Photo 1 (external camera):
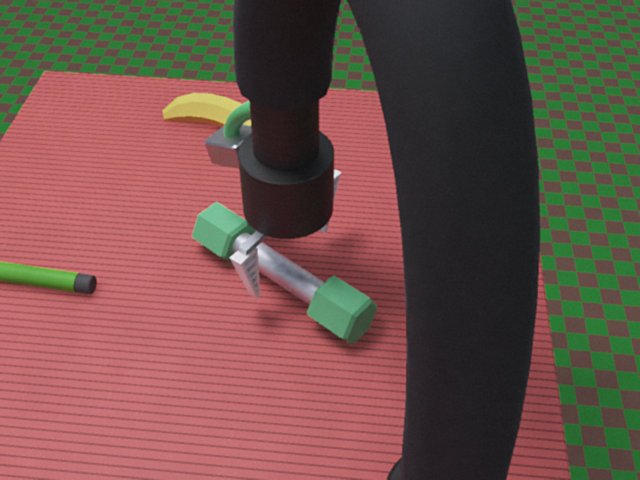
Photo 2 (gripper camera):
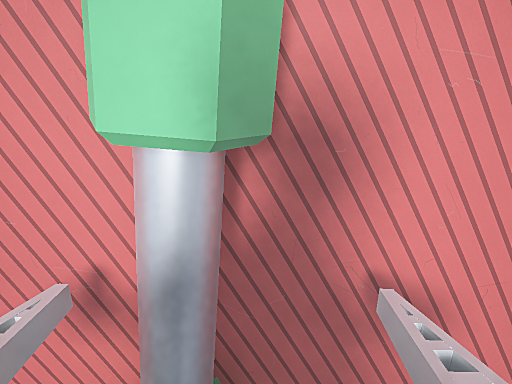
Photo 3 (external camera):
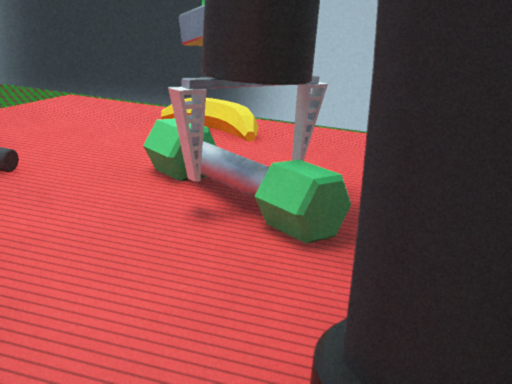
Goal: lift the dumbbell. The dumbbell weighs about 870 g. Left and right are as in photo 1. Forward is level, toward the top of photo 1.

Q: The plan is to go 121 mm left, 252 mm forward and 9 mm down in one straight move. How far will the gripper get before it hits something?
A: About 54 mm
